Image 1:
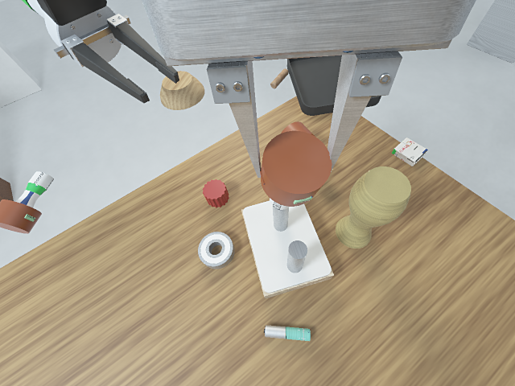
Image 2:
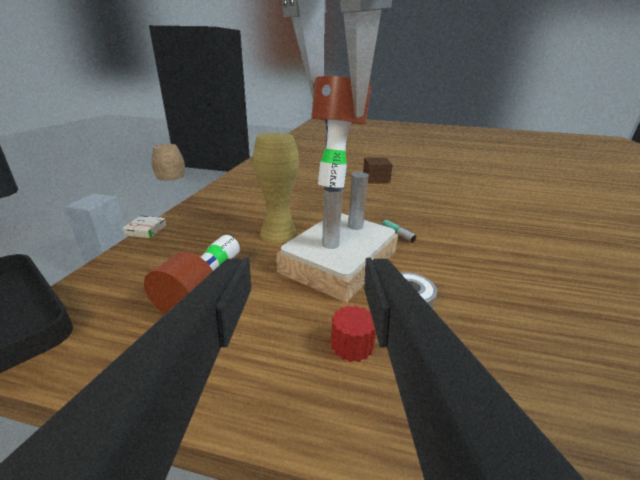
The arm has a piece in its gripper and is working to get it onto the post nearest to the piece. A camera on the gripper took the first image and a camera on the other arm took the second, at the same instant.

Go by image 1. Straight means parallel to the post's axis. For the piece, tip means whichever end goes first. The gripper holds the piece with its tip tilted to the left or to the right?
The tip is tilted to the left.
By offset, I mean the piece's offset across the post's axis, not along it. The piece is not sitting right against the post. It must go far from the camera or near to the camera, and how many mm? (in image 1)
Near to the camera, by 2.5 mm.
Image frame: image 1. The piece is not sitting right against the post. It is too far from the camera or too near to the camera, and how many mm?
Too far from the camera, by 2.5 mm.
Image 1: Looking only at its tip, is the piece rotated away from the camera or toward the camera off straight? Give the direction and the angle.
Away from the camera, 11.4°
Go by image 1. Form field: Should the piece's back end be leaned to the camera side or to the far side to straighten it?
The back end should be leaned 11.4° to the far side.
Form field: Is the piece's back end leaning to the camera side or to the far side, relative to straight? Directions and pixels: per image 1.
The back end leans 11.4° to the camera side.
